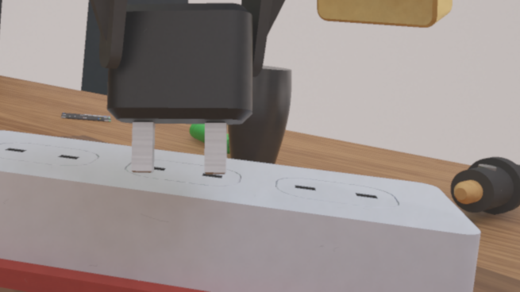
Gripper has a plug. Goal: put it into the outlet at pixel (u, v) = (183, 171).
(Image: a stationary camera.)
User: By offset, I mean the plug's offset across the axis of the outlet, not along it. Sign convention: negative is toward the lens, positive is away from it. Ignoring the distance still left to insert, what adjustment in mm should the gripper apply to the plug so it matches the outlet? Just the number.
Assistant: 56.9
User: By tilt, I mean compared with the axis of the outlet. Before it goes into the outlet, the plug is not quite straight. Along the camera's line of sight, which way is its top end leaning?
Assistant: Away from the camera
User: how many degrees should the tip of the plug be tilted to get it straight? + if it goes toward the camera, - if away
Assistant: -13°
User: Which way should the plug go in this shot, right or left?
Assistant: It should go right.
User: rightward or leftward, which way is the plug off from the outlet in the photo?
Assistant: leftward
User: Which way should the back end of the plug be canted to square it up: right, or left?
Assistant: It should be canted right.
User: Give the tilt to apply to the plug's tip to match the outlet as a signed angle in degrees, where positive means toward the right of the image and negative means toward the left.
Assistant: -5°
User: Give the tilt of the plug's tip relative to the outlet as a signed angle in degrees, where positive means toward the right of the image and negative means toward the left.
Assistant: +5°
